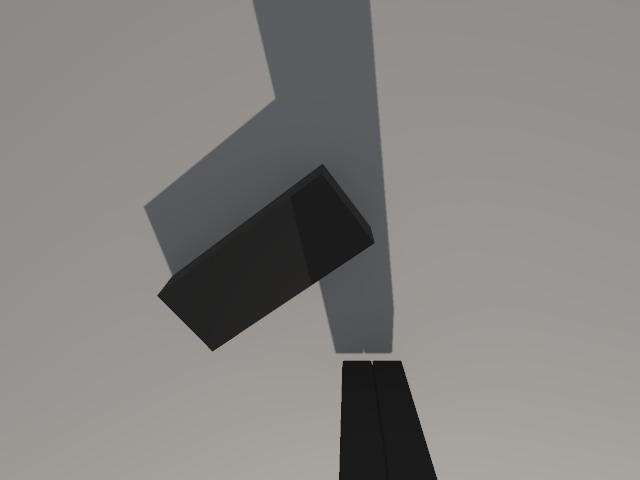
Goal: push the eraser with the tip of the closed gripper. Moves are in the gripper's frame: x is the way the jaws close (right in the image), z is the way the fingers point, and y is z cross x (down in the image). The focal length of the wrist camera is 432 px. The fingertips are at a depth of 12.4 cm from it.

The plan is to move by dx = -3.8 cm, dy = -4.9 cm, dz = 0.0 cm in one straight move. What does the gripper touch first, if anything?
The eraser
